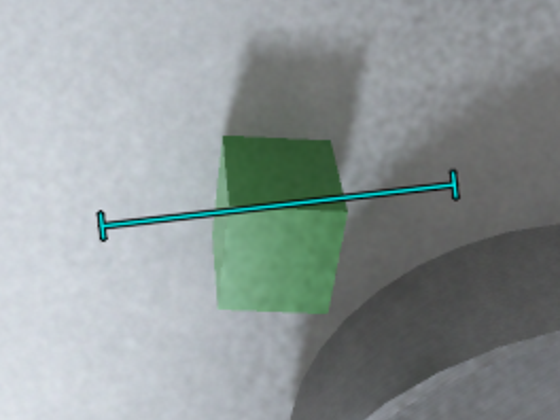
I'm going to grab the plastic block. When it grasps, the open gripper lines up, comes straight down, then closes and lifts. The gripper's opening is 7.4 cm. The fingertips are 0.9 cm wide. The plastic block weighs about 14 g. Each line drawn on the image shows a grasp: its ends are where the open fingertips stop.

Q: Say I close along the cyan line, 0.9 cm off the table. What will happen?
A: It's held firmly, and lifts cleanly.
